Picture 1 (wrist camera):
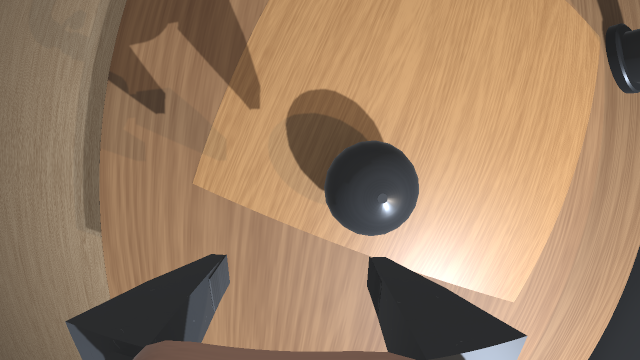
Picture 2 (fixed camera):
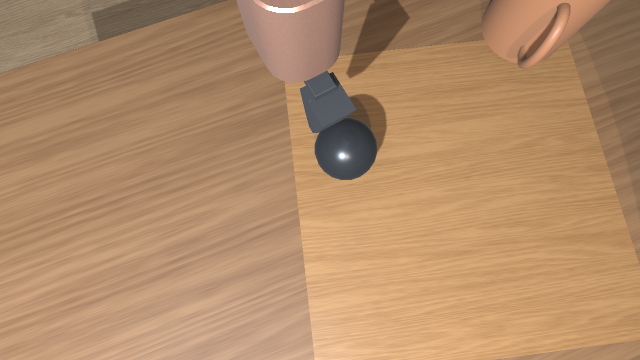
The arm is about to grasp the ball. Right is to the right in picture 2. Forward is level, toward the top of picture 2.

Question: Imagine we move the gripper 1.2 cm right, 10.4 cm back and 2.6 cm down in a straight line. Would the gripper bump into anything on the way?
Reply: No.
